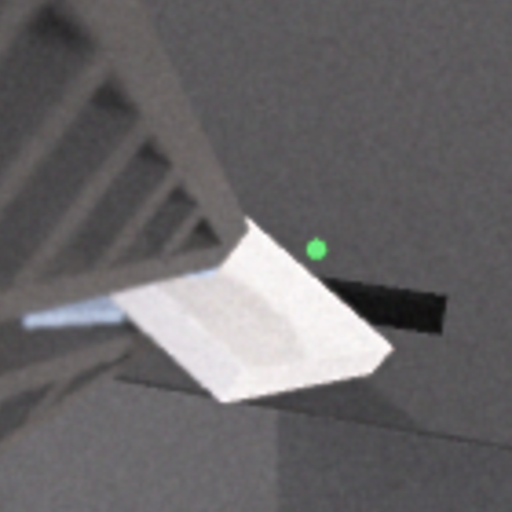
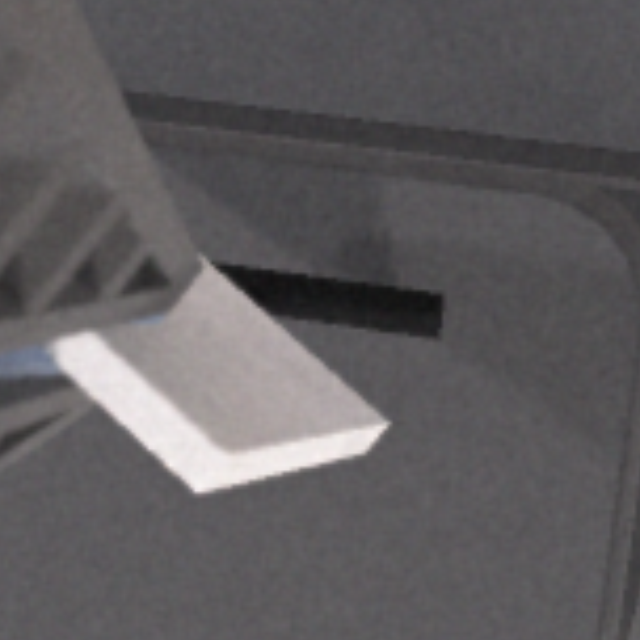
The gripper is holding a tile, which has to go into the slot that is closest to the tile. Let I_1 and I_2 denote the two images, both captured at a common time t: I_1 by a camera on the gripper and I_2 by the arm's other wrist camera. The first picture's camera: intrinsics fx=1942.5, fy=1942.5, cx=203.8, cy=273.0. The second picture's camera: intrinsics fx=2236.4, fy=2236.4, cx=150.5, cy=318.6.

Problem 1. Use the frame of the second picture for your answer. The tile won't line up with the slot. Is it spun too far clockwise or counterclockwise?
It's spun 32° too far clockwise.
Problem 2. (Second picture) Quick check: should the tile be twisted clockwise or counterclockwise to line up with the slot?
counterclockwise
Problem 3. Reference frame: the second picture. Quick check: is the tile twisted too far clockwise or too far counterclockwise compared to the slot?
clockwise
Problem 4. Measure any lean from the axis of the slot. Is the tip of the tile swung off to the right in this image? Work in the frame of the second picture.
Yes.
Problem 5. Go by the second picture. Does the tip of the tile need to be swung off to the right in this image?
No.
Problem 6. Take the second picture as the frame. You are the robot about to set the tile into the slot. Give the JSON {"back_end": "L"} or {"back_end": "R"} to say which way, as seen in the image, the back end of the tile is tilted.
{"back_end": "L"}
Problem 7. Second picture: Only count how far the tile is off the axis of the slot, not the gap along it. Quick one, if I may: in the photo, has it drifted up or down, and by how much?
Down, 1.9 mm
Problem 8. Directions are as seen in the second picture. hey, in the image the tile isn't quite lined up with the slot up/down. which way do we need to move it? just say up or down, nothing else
up
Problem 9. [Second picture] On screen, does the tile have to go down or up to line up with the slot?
Up
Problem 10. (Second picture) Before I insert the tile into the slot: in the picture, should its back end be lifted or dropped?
Dropped
